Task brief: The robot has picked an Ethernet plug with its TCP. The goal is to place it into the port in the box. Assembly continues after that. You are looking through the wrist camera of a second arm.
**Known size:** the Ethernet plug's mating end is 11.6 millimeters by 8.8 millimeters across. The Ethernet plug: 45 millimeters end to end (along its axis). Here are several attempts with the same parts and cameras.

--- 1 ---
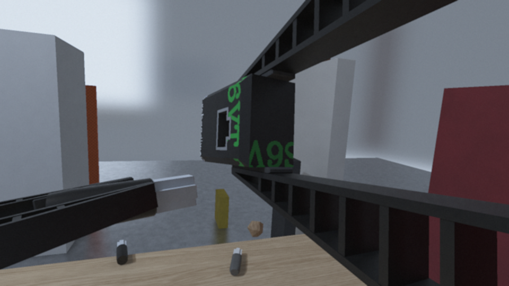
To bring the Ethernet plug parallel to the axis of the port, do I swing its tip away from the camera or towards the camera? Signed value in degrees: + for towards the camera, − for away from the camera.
-1
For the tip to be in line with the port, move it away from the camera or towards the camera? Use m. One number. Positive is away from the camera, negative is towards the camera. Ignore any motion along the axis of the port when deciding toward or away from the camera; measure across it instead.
-0.0237
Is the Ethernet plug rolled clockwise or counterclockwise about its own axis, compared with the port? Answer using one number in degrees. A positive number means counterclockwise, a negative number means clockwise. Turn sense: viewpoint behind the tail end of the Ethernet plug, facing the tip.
0
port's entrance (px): (222, 129)
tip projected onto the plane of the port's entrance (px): (197, 189)
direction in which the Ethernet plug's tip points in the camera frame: [0.86, -0.08, 0.51]

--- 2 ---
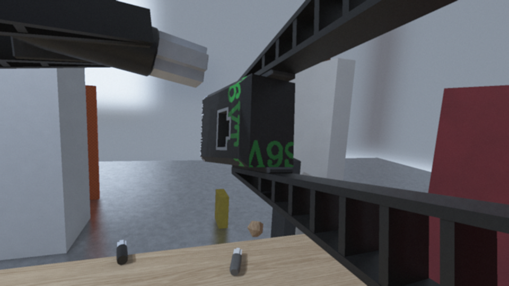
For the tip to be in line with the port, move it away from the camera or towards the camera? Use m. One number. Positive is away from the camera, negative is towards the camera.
-0.0053
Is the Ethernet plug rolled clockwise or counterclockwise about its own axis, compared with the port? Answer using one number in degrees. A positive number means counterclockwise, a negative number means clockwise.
4
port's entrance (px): (222, 129)
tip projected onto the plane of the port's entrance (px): (222, 72)
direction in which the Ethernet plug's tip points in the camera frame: [0.84, 0.15, 0.52]
